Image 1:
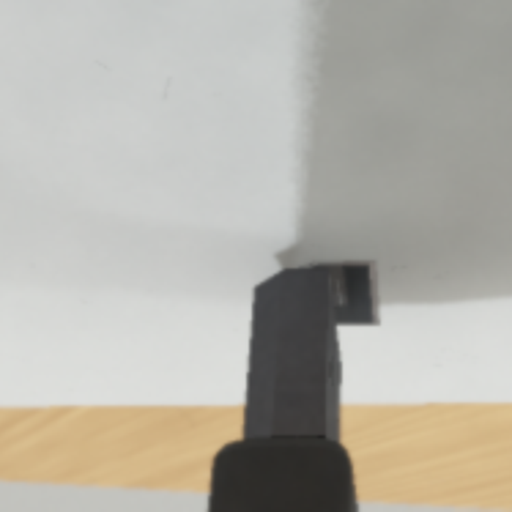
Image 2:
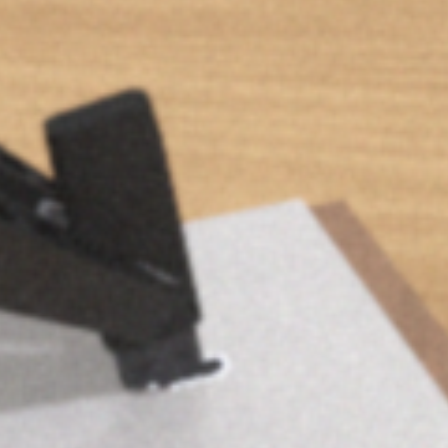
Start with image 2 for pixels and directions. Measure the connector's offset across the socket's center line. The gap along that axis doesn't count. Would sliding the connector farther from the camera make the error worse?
No
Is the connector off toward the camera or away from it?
toward
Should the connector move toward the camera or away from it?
away
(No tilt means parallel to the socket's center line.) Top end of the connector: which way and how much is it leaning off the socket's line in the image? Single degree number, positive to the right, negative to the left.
-8°
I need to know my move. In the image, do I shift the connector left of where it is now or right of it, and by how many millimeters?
Right of it, 3.4 mm
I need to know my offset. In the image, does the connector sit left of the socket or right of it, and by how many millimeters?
Left of it, 3.4 mm
